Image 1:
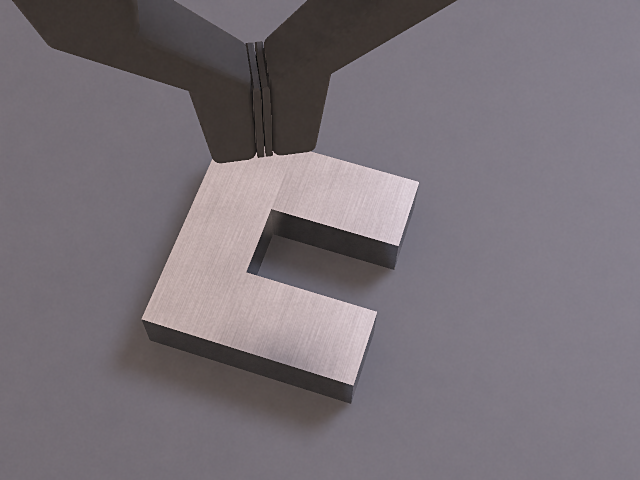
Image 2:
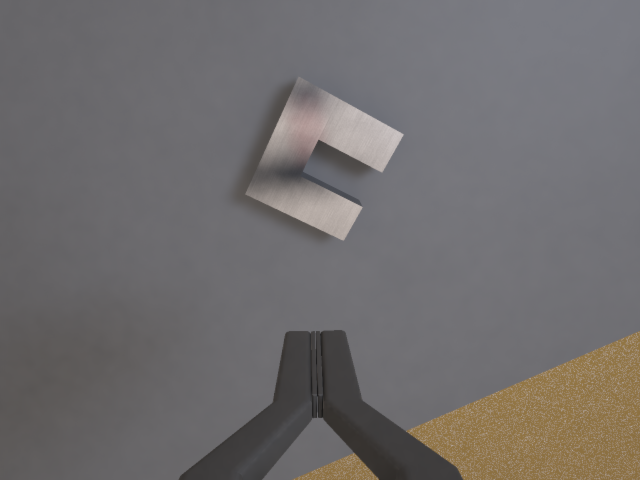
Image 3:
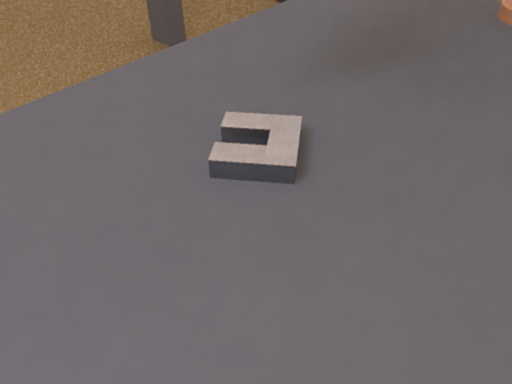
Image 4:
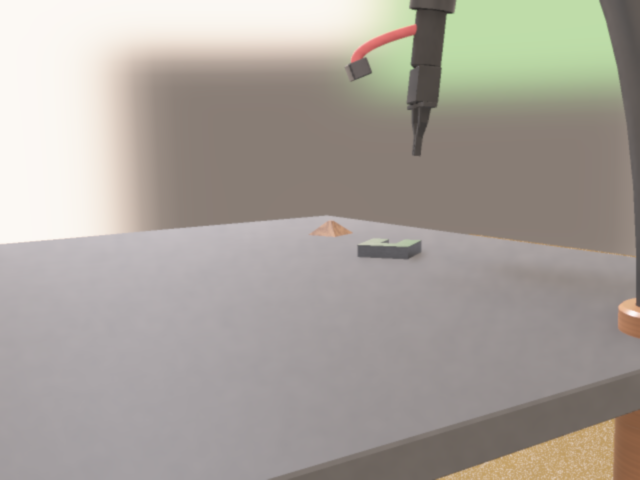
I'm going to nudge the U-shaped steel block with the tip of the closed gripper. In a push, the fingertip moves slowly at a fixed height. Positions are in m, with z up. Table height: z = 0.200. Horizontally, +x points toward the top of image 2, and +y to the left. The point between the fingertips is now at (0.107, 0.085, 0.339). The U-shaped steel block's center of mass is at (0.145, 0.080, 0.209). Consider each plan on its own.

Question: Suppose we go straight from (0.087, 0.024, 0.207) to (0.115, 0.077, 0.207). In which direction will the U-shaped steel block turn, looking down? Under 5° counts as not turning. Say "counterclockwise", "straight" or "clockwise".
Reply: clockwise

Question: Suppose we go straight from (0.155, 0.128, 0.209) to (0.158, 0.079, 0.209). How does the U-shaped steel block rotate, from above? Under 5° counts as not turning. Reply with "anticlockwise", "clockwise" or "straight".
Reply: clockwise

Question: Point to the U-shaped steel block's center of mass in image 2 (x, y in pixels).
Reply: (317, 160)

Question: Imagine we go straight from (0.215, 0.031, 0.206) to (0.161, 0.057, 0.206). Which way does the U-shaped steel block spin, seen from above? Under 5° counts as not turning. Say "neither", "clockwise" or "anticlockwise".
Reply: clockwise

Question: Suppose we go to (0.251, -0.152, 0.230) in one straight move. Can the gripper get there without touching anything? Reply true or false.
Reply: true

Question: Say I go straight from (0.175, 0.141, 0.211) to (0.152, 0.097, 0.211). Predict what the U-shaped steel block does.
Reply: It slides along with almost no turn.

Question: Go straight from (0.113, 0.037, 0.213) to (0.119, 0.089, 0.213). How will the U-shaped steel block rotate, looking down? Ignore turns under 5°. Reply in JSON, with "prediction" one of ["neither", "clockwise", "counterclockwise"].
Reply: {"prediction": "clockwise"}

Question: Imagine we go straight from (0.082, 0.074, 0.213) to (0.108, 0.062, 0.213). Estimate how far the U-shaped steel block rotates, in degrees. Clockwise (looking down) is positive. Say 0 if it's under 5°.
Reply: -13

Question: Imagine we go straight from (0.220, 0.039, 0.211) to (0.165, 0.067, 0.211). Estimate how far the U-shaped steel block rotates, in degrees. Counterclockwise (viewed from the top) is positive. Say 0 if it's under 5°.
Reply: 0
